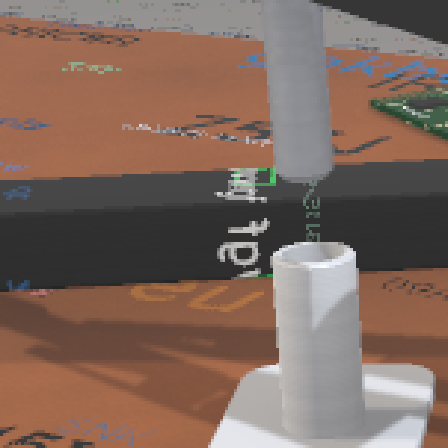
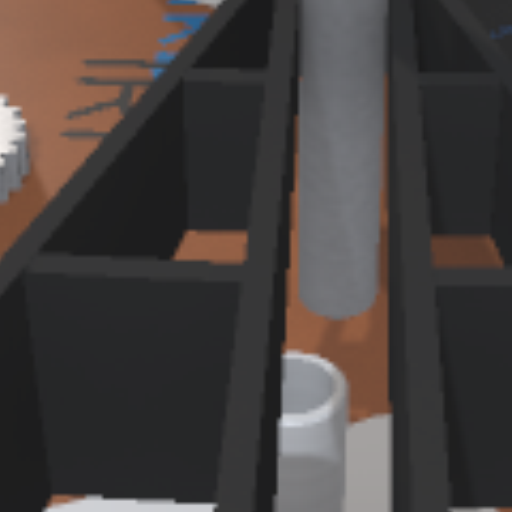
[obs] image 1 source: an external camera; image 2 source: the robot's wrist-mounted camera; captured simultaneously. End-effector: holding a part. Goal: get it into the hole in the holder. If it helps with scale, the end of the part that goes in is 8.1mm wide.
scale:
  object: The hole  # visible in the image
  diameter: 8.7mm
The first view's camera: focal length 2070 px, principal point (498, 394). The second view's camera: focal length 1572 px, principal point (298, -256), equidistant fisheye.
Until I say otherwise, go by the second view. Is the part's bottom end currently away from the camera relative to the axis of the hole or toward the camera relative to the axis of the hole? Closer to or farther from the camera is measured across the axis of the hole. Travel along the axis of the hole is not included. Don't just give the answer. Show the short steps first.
The second view: lower end at (337, 301), hole at (293, 385)
The first view: lower end at (305, 176), hole at (313, 252)
Let g be the gap along the axis, d the offset away from the second view's camera, and s the offset to the right in the second view
s ≈ 4.4 mm
In the second view it looks 9.0 mm out along the axis: 0.72 g + 0.7 d - 0.01 s = 9.0
In the first view it looks -0.4 mm across the axis (right is positive): -0.83 d + 0.56 s = -0.4
Solving: g = 9.2 mm, d = 3.5 mm
Answer: away
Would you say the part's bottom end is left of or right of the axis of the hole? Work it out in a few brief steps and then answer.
Lower end at (337, 301), hole at (293, 385)
Gap along the axis ≈ 9.2 mm
Pushed straight in, it lands at (335, 364)
Its miss has a component of 41.8 px right
Scale that way ≈ 9.41 px/mm
Offset = 41.8 / 9.41 = 4.4 mm
Answer: right
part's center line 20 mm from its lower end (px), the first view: (293, 32)
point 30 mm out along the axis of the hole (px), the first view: (299, 35)
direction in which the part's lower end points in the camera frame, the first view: [0.04, 0.93, 0.37]
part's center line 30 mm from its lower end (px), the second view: (342, 57)
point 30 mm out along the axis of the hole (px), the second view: (294, 161)
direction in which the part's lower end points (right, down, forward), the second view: [0.00, 0.94, 0.33]
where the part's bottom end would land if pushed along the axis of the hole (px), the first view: (309, 240)
